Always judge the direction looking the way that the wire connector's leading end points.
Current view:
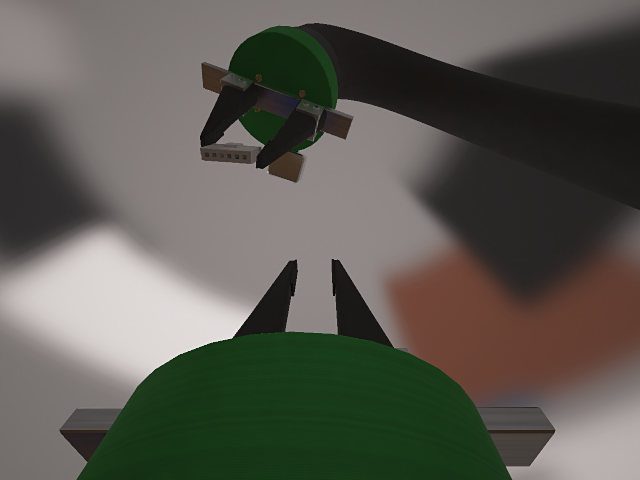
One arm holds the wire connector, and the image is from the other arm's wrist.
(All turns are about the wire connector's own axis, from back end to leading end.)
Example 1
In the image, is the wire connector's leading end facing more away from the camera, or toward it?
Toward

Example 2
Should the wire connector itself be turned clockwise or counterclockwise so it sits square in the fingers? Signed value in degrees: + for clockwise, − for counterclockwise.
-15
